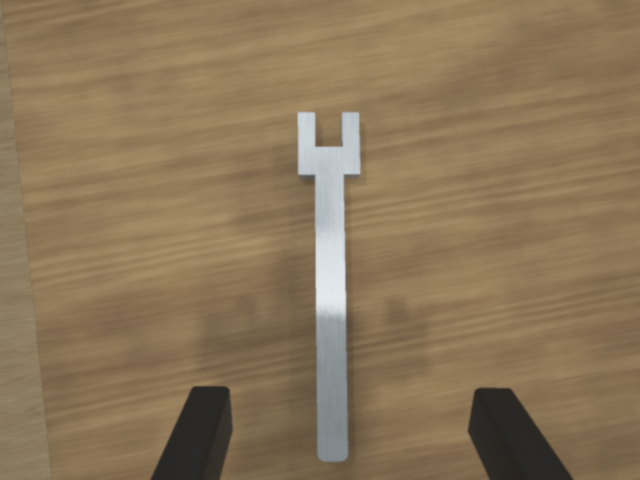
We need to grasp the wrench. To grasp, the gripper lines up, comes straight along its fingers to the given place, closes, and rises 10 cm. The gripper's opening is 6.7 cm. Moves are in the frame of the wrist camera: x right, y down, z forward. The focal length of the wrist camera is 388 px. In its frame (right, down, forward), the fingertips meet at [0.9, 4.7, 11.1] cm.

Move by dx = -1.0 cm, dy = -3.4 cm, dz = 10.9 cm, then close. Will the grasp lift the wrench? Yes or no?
Yes
